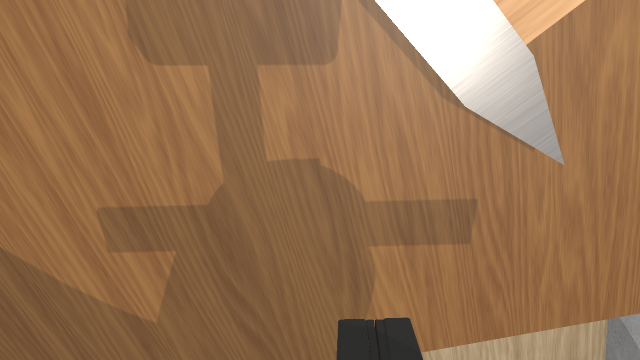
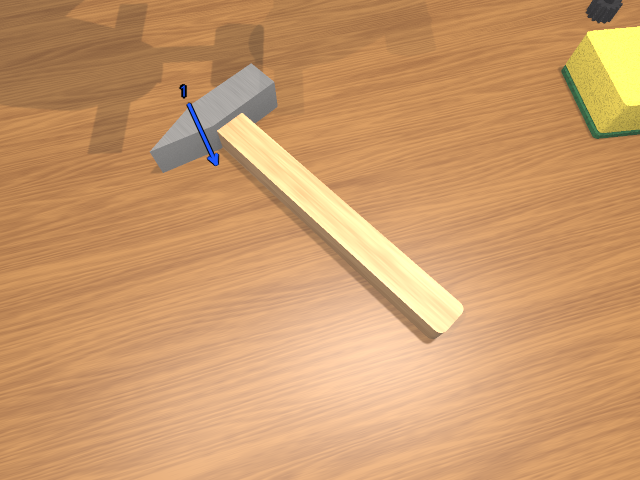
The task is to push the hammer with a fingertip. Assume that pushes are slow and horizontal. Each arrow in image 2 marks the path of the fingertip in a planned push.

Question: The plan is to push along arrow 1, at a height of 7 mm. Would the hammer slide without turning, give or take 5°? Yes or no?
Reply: No
